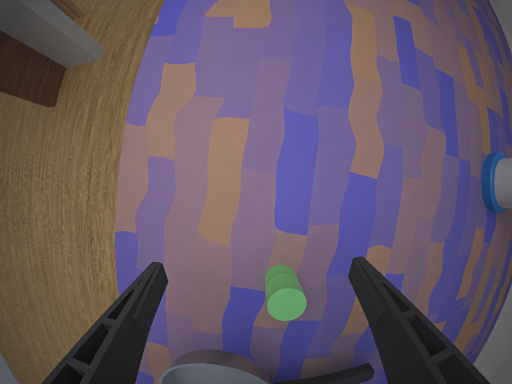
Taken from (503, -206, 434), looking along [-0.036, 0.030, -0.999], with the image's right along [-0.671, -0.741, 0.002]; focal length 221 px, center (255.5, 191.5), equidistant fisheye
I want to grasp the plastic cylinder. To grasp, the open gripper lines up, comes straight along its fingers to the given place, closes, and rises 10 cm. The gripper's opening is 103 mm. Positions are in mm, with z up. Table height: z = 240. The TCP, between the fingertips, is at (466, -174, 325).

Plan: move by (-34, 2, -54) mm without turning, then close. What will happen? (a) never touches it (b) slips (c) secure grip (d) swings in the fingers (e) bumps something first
c
